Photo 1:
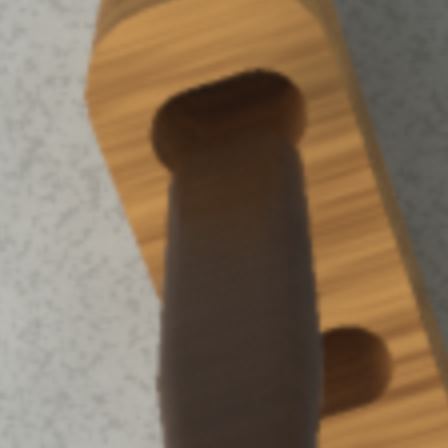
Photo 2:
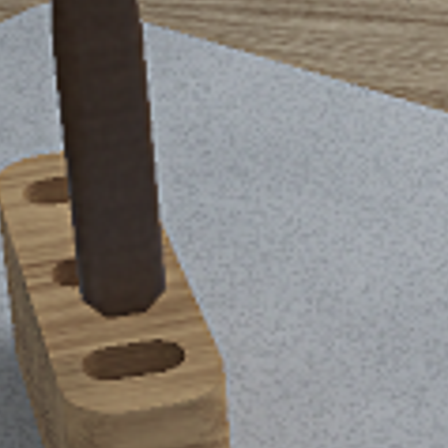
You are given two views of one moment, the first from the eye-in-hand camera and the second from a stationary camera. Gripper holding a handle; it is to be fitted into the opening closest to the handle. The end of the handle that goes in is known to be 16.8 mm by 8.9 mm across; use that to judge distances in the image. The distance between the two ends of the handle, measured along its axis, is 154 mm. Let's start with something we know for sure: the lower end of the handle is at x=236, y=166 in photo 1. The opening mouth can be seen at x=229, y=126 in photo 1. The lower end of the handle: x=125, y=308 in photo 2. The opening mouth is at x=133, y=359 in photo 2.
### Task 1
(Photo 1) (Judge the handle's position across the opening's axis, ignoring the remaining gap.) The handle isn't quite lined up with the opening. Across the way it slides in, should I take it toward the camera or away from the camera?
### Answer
toward

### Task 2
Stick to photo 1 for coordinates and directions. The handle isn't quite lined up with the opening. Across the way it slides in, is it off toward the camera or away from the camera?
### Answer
away

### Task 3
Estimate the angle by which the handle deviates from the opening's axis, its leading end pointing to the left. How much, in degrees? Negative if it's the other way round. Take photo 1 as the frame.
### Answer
0

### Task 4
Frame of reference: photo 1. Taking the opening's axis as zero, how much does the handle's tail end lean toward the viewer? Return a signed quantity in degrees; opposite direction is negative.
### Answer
0
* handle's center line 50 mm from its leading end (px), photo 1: x=239, y=339
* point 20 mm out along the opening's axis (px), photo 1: x=229, y=182
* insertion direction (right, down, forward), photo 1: [-0.01, -0.45, 0.89]
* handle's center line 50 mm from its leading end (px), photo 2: x=101, y=74
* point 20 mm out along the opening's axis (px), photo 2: x=124, y=270
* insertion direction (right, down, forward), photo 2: [0.12, 0.87, 0.47]
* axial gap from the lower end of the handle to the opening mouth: 10.7 mm
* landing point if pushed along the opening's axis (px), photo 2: x=129, y=355
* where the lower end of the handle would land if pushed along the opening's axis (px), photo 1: x=235, y=137
